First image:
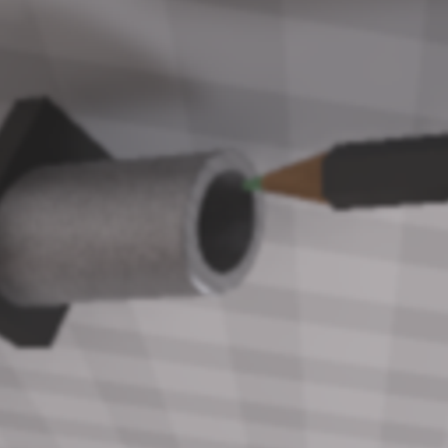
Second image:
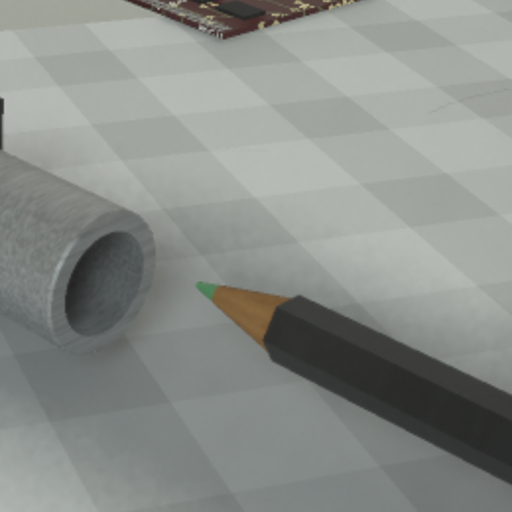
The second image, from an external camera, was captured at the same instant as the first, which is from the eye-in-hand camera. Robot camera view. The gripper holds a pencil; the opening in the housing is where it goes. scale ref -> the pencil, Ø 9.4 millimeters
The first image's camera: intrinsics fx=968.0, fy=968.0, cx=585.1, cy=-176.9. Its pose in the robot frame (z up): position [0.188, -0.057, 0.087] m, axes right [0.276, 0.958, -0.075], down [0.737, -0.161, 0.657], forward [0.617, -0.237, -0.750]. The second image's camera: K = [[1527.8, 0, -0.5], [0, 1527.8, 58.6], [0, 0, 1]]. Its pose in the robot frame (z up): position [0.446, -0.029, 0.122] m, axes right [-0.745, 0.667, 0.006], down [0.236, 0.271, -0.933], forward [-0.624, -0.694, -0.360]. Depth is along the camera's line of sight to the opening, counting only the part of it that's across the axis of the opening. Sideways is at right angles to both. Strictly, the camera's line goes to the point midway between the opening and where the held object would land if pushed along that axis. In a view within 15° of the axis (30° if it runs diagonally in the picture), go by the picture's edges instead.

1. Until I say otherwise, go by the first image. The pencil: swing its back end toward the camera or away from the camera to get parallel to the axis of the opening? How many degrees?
0°

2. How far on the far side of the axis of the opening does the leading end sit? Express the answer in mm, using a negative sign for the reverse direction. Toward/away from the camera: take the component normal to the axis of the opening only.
-8.3

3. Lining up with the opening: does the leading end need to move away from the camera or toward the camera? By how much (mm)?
8.3 mm away
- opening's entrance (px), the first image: [227, 220]
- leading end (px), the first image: [244, 184]
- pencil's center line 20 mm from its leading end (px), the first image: [366, 174]
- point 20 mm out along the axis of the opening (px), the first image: [342, 212]
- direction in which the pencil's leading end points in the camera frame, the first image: [-0.96, 0.16, 0.24]
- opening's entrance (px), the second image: [105, 284]
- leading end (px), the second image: [197, 284]
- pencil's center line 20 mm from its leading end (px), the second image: [315, 342]
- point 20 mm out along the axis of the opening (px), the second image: [216, 342]
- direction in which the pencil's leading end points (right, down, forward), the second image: [-0.67, -0.27, 0.69]
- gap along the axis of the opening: 8.4 mm
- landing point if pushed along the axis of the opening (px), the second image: [153, 262]
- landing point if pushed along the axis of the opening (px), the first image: [195, 188]
